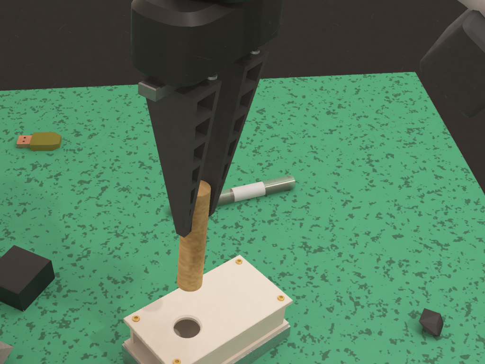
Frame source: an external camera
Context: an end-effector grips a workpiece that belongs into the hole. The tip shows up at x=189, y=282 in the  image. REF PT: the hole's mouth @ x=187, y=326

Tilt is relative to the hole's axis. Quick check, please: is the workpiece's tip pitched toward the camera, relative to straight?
Yes

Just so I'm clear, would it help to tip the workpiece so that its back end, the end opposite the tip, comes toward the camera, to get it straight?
Yes

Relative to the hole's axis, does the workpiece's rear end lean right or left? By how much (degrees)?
1.0° right

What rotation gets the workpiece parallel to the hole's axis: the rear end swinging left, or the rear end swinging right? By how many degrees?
1.0° left

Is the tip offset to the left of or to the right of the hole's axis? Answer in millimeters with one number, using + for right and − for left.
0.2
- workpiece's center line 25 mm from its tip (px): x=192, y=249
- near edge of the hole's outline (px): x=186, y=336
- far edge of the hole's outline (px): x=187, y=316
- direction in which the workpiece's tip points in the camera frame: [-0.10, 0.81, 0.58]
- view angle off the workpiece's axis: 45.8°
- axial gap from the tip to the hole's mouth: 38.4 mm
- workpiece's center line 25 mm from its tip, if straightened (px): x=191, y=250
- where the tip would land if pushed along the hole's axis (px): x=187, y=327
